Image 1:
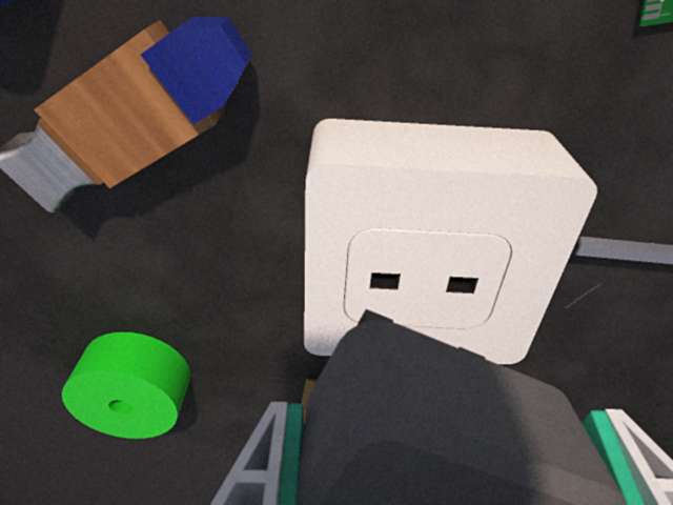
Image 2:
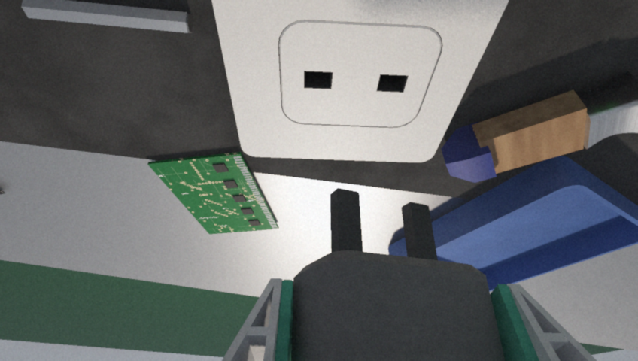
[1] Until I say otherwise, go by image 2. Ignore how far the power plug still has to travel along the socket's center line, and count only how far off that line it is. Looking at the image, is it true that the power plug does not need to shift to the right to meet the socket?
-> Yes

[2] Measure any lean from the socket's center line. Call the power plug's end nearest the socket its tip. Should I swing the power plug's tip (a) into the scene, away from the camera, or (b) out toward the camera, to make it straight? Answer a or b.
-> a

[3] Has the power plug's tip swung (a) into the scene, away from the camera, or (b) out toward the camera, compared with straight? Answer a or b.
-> b

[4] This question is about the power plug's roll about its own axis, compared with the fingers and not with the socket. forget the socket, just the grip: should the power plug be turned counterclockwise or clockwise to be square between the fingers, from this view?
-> counterclockwise

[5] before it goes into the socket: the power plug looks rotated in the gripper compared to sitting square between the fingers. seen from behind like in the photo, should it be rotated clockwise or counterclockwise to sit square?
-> counterclockwise

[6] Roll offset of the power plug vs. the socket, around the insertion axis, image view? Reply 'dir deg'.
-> cw 21

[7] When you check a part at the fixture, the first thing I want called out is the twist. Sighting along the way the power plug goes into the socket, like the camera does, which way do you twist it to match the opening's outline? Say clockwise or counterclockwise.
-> counterclockwise

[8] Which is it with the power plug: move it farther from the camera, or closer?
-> Move it closer to the camera, 13.4 mm.

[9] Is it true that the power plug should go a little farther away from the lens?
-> No

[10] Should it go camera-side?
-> Yes.

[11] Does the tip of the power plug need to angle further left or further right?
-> Further left

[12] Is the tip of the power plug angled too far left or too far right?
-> Too far right

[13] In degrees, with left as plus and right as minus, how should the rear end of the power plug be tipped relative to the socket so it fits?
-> -2°
